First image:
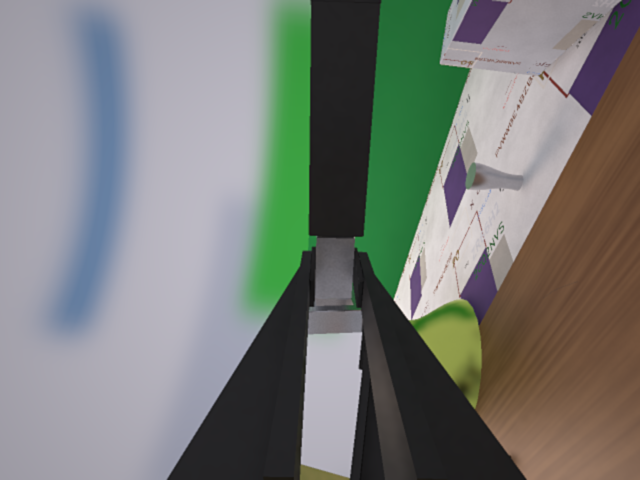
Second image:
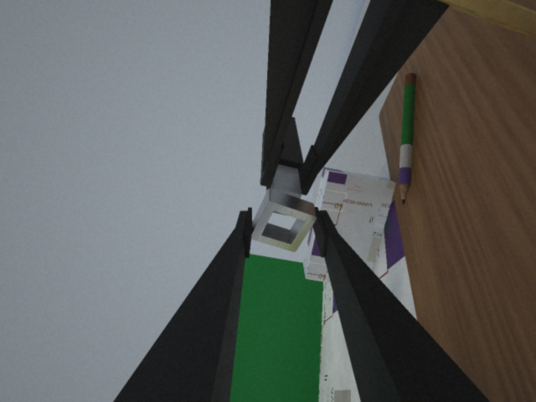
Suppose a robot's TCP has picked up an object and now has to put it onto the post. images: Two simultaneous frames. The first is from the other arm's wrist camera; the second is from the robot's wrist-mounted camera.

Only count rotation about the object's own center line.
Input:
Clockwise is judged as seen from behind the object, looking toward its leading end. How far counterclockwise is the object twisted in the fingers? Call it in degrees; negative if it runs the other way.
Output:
-22
